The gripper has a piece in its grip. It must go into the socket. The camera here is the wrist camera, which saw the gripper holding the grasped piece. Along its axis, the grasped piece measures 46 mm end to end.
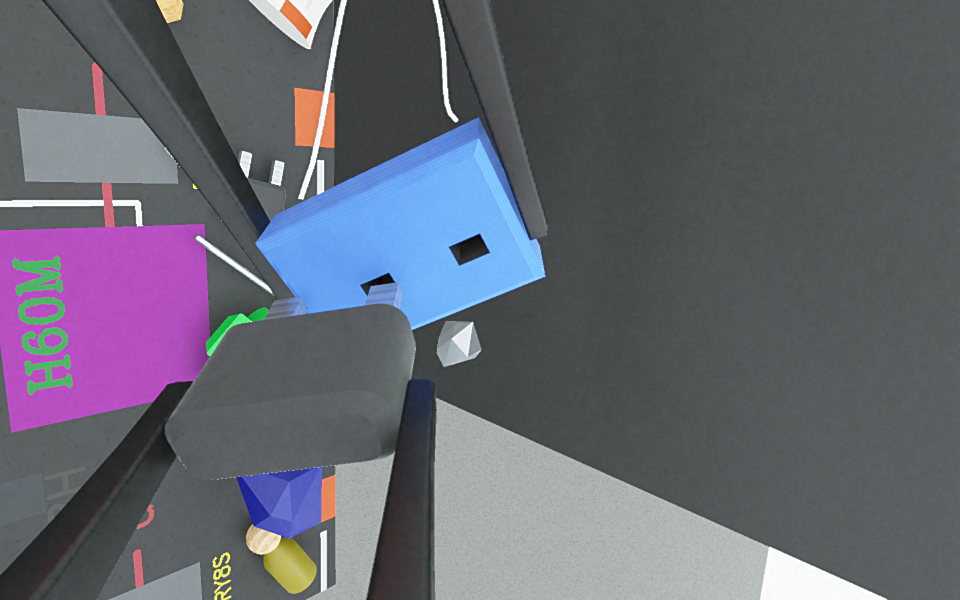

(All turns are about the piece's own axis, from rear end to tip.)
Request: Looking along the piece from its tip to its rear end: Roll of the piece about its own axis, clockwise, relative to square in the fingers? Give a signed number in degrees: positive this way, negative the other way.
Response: +9

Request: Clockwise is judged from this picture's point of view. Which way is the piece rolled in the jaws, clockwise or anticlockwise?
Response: anticlockwise

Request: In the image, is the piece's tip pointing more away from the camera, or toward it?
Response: away

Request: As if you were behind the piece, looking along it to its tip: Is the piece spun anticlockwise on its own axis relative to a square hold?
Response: yes
